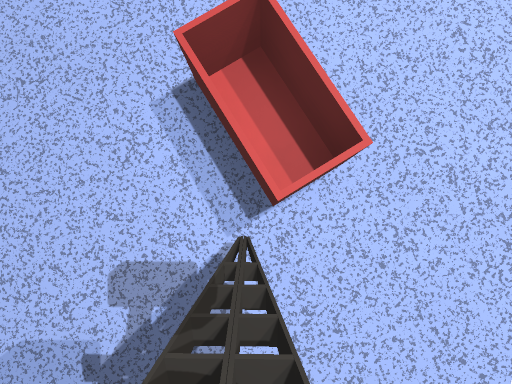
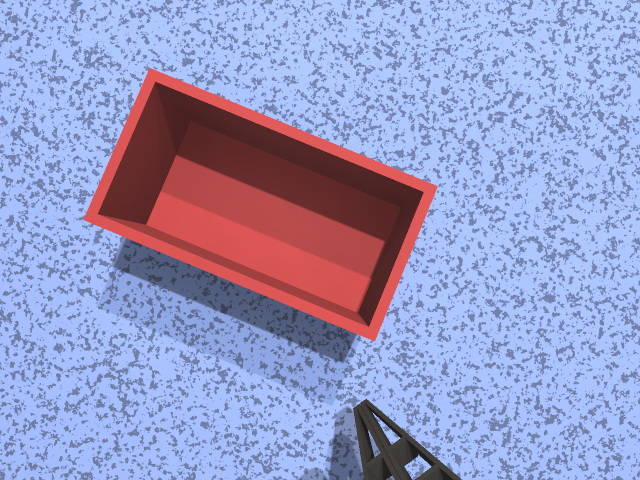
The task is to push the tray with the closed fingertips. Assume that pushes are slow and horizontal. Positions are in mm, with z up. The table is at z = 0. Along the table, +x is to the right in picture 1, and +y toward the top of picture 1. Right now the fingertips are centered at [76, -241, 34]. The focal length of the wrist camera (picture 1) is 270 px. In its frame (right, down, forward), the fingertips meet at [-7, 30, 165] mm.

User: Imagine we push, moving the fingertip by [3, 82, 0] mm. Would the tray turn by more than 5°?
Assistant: No

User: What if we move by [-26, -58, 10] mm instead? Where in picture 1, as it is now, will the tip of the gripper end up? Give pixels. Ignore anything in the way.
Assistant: [194, 348]
